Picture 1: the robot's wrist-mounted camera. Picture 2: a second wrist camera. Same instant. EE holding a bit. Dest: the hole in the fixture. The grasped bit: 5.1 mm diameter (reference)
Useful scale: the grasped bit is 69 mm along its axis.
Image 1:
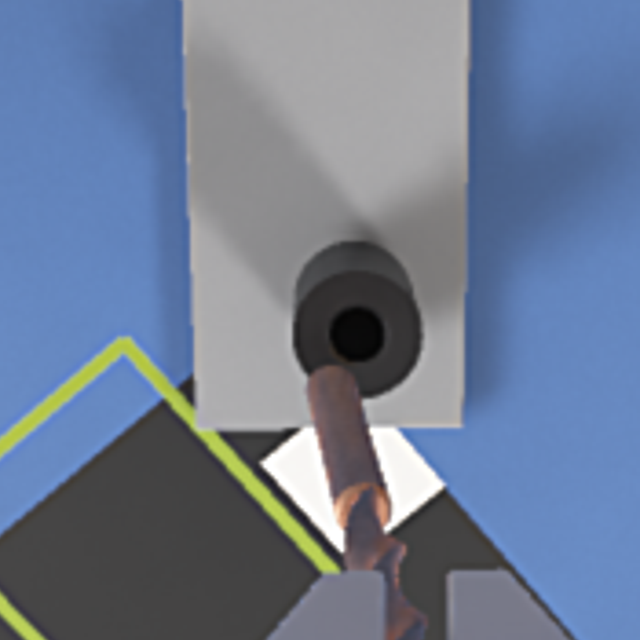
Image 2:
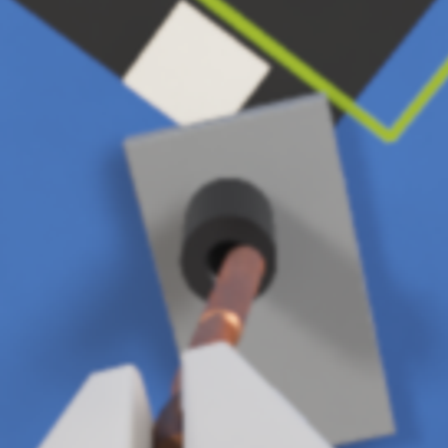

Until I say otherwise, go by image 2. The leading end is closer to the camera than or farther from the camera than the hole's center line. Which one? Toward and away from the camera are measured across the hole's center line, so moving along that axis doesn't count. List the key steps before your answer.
Image 2: leading end at (245, 264), hole at (228, 262)
Image 1: leading end at (330, 388), hole at (357, 336)
Let g be the gap along the axis, d the offset away from image 2's camera, and s the offset to the right in image 2
s ≈ 2.3 mm
In image 2 it looks 0.3 mm out along the axis: 0.33 g + 0.94 d - 0.02 s = 0.3
In image 1 it looks 4.8 mm out along the axis: 0.21 g - 0.93 d - 0.31 s = 4.8
Solving: g = 10.9 mm, d = -3.5 mm
=> closer
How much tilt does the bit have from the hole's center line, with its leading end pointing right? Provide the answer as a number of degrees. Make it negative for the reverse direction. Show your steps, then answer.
Leading end at (245, 264)
50 mm back along its center line: (196, 390)
If it were straight, that would be at (249, 433)
The difference has a component of 52.5 px left
At about 10.1 px/mm, that's 52.5 / 10.1 = 5.2 mm
Its back end leans asin(5.2 / 50) = 6° that way, so its leading end points right
=> +6
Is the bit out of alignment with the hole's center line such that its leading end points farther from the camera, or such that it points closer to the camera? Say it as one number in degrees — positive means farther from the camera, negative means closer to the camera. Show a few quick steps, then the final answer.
If it were straight, the bit would be seen about 20° from end-on
It's seen about 15° from end-on
Its back end leans 20 - 15 = 5° closer to the camera, so its leading end points farther from the camera
=> +5
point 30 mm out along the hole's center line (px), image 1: (365, 406)
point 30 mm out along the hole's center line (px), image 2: (228, 344)
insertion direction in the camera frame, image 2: [0.01, -0.39, 0.92]
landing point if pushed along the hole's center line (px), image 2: (244, 238)
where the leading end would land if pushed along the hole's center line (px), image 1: (329, 363)
